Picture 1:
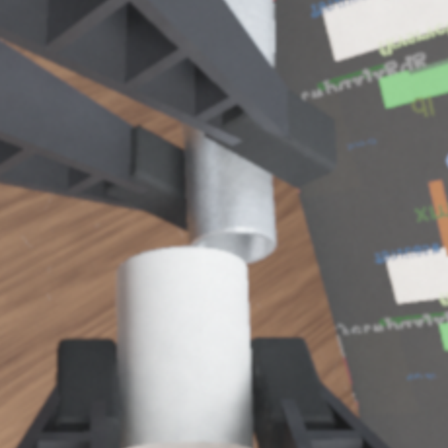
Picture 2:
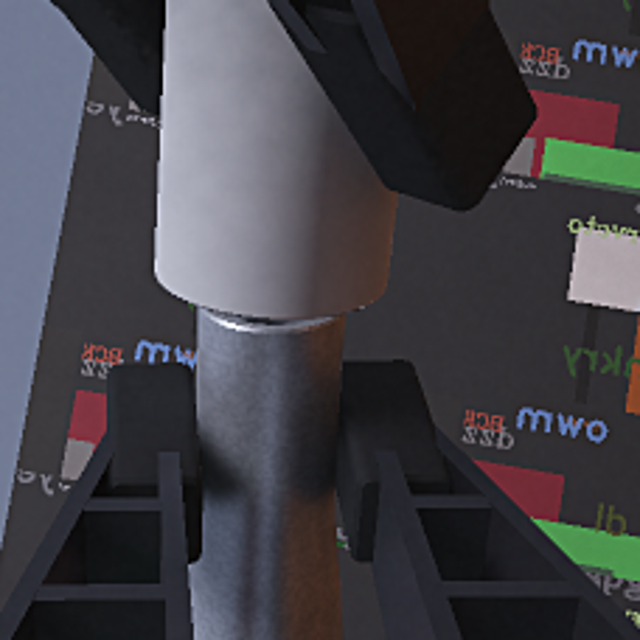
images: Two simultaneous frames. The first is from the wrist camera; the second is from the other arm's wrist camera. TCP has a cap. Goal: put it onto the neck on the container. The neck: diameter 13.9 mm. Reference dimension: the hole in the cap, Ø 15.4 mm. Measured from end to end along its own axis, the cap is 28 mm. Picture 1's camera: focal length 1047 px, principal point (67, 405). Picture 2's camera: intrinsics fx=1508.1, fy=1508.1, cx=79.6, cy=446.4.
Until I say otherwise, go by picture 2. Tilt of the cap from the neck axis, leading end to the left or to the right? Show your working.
Leading end at (269, 277)
10 mm back along its center line: (279, 160)
If it were straight, that would be at (274, 161)
The difference has a component of 4.6 px to the right
At about 12.51 px/mm, that's 4.6 / 12.51 = 0.4 mm
Its rear end leans asin(0.4 / 10) = 2° that way, so its leading end points to the left
Final answer: Left

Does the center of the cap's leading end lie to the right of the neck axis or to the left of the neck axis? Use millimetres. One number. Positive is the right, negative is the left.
-0.2

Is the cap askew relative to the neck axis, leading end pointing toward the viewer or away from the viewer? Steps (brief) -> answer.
If it were straight, the cap would be seen about 67° from end-on
It's seen about 69° from end-on
Its rear end leans 69 - 67 = 2° away from the viewer, so its leading end points toward the viewer
Final answer: Toward

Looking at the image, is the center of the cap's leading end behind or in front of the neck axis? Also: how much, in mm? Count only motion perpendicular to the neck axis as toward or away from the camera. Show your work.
Picture 2: leading end at (269, 277), neck at (271, 300)
Picture 1: leading end at (180, 270), neck at (232, 248)
Let g be the gap along the axis, d the offset away from picture 2's camera, and s the offset to the right in picture 2
s ≈ -0.2 mm
In picture 2 it looks 1.9 mm out along the axis: 0.92 g + 0.4 d = 1.9
In picture 1 it looks -7.8 mm across the axis (right is positive): 0.56 d - 0.83 s = -7.8
Solving: g = 8.2 mm, d = -14.2 mm
Final answer: In front, 14.2 mm
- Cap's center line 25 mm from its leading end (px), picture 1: (185, 434)
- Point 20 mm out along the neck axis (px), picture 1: (238, 366)
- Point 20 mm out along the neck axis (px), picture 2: (280, 91)
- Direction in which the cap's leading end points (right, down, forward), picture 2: [-0.02, 0.89, 0.46]
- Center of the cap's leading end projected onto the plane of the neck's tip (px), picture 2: (266, 366)
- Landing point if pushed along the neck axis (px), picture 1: (178, 220)

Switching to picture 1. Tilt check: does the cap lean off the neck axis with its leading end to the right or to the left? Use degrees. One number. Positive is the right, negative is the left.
1
